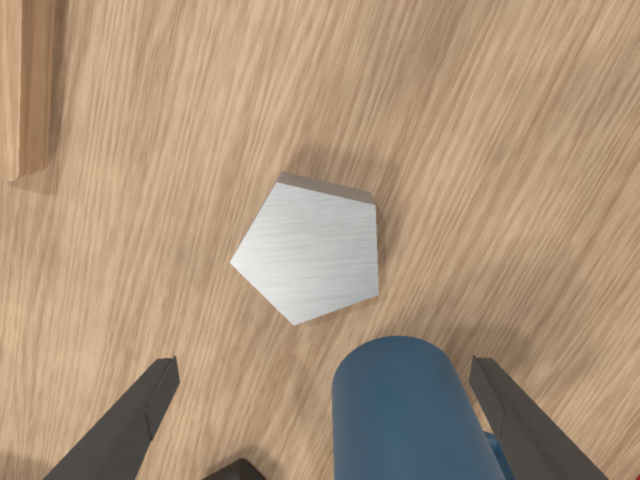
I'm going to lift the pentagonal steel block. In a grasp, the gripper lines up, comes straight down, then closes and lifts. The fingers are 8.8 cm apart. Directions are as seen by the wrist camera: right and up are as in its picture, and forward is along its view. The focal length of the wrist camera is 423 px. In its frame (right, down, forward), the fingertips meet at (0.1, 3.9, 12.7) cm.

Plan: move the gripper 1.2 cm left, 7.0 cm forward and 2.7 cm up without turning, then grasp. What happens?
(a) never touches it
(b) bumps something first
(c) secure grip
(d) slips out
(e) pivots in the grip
a

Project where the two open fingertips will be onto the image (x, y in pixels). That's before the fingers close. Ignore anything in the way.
(203, 265) and (392, 264)
